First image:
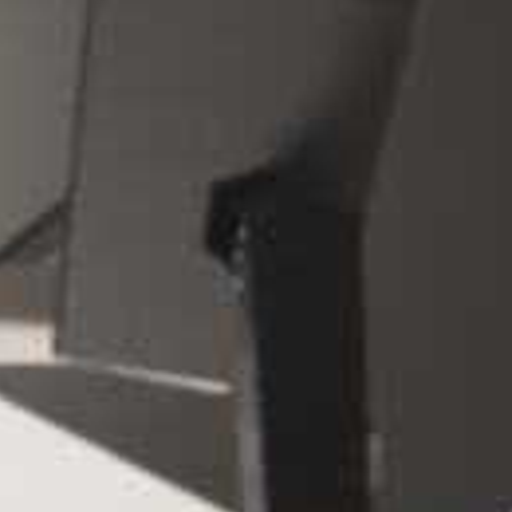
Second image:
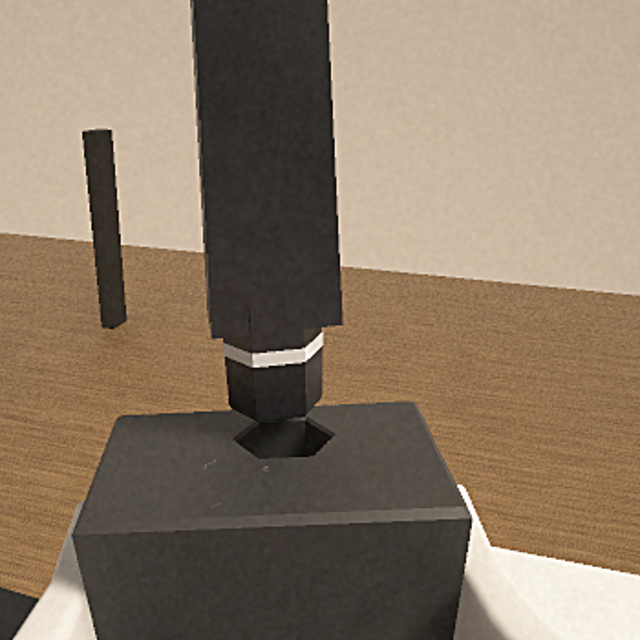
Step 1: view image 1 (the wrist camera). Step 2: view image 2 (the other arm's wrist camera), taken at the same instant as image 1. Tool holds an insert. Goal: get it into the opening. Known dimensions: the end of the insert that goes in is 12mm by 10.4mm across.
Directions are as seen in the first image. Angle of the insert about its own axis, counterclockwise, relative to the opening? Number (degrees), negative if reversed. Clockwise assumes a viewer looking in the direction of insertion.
+5.9
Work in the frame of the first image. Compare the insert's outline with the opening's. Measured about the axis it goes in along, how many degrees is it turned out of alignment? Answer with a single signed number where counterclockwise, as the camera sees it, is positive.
+5.9 degrees
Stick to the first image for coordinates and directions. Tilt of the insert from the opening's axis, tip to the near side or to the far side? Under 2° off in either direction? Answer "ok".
ok
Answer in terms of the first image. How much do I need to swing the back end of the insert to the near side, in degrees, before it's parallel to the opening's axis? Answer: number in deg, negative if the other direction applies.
-1.0
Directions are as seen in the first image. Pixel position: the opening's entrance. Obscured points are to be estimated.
(262, 225)
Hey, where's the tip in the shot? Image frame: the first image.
(293, 236)
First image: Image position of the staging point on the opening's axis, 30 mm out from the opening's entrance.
(259, 376)
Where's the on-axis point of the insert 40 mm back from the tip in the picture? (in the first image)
(303, 451)
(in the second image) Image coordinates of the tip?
(276, 403)
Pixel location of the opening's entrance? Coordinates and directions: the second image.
(283, 436)
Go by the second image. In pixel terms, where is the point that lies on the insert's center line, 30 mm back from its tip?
(262, 129)
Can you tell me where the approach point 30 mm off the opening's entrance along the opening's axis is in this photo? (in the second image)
(277, 168)
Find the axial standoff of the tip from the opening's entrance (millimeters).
3.2 mm
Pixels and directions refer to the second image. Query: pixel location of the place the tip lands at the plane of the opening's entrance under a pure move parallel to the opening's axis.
(276, 427)
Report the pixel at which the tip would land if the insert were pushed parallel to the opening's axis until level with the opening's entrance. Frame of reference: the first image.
(293, 222)
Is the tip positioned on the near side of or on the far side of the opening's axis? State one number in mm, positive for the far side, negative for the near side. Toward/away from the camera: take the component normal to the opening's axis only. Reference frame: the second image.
+2.9
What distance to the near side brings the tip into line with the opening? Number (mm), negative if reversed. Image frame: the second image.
+2.9
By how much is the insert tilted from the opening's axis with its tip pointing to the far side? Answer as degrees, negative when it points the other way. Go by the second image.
-0.4
